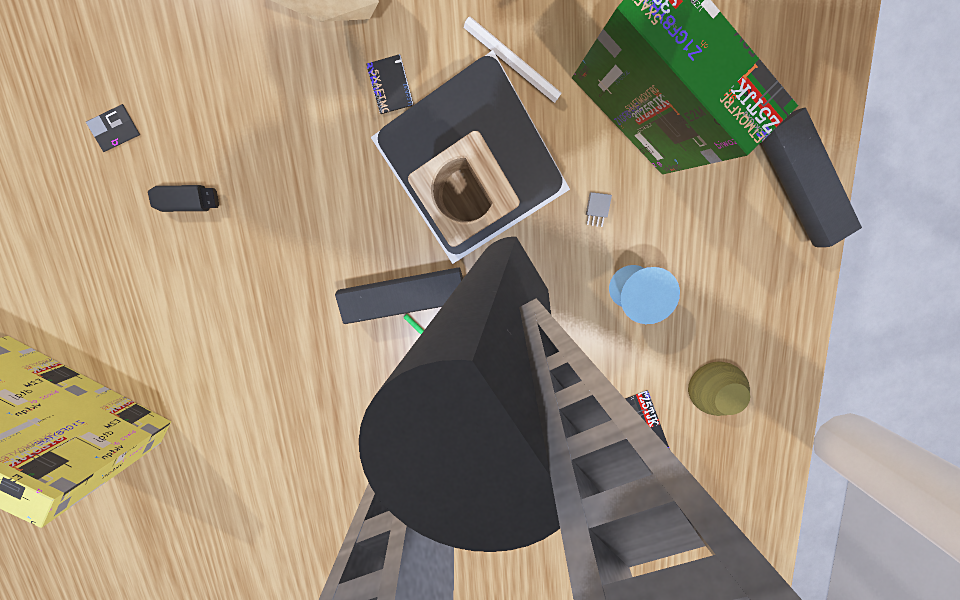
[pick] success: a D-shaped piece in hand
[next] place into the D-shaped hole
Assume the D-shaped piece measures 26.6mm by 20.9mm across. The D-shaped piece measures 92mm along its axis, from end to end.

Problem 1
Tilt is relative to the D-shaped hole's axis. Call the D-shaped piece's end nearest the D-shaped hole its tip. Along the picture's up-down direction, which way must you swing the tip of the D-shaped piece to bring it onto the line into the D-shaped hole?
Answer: Downward
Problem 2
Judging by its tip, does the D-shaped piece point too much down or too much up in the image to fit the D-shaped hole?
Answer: up
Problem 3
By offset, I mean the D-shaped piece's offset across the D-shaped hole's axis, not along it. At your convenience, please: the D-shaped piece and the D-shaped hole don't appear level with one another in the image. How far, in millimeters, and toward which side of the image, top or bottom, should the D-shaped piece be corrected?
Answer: Toward the top, 30.7 mm
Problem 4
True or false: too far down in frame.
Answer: True
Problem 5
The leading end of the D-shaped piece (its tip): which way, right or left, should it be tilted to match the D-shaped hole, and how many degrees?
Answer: Left, 7.8°
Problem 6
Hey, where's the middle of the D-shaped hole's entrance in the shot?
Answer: (464, 190)
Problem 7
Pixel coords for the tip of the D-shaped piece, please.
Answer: (513, 274)
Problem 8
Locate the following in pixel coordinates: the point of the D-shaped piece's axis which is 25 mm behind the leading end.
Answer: (508, 295)
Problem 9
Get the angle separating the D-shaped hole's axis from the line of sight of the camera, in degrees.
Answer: 4.6
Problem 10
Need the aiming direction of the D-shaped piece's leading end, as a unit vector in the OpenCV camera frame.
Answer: [0.15, -0.30, 0.94]
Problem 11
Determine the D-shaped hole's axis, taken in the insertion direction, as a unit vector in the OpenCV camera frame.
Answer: [0.01, -0.23, 0.97]
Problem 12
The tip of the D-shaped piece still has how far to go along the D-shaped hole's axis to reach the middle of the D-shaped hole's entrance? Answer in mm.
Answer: Unclear when looking along the axis: roughly 32 to 50 mm. A look from the side would settle it.
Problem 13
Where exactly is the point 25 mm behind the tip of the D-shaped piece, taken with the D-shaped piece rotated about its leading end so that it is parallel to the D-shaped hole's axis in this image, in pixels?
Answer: (521, 288)
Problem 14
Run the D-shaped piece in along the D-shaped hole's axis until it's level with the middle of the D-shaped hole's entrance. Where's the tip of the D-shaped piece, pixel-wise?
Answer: (506, 260)
